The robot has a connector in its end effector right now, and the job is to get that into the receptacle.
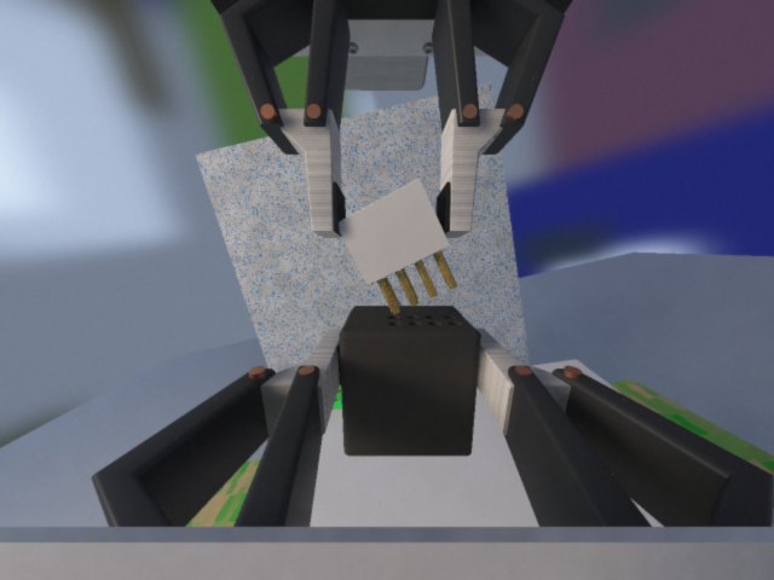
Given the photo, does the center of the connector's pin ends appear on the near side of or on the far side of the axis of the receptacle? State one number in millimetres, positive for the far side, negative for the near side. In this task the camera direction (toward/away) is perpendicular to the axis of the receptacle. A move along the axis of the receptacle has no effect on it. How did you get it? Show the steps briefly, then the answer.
Leading end at [424, 297], receptacle at [423, 320]
Gap along the axis ≈ 9.7 mm
Pushed straight in, it lands at [423, 320]
Its miss has a component of 0.4 px to the near side
Scale that way ≈ 0.77 px/mm
Offset = 0.4 / 0.77 = 0.5 mm
=> -0.5

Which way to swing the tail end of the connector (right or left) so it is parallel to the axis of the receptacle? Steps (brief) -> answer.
Leading end at [424, 297]
30 mm back along its center line: [391, 229]
If it were straight, that would be at [426, 220]
The difference has a component of 35.0 px left
At about 2.62 px/mm, that's 35.0 / 2.62 = 13.4 mm
Its tail end leans asin(13.4 / 30) = 27° that way, so its leading end points right
=> Right

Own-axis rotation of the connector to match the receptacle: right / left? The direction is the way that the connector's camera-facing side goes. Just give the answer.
Right

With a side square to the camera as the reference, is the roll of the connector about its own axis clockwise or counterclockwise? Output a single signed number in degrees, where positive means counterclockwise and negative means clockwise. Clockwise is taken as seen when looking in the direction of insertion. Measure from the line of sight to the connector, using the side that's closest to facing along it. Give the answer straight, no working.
-3

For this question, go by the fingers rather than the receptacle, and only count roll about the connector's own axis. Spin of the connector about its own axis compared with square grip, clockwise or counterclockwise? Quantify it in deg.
Clockwise, 6 degrees

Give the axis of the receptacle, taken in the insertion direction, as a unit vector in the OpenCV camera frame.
[0.00, 0.98, 0.20]

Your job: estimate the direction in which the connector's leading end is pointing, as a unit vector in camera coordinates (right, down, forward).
[0.45, 0.88, 0.15]

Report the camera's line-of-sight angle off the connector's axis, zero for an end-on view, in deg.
76 degrees
